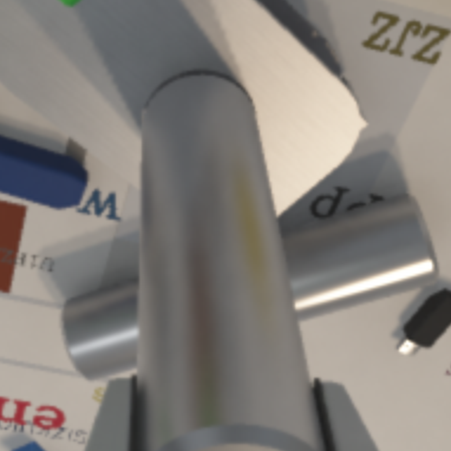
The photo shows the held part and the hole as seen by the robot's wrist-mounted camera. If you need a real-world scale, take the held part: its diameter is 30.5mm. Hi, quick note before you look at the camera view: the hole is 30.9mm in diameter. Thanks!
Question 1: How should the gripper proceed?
It's lined up and straight, so push it straight in.
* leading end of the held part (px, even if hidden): (198, 125)
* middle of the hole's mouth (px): (198, 123)
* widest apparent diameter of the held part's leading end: 99 px
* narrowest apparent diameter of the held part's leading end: 88 px
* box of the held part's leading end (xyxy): [149, 79, 248, 168]
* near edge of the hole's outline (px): (193, 70)
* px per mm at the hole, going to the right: 3.7
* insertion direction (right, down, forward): [0.01, -0.62, 0.78]
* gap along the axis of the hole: 1.0 mm
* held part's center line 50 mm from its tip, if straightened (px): (208, 232)
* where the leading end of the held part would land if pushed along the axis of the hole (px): (198, 123)
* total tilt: 0°
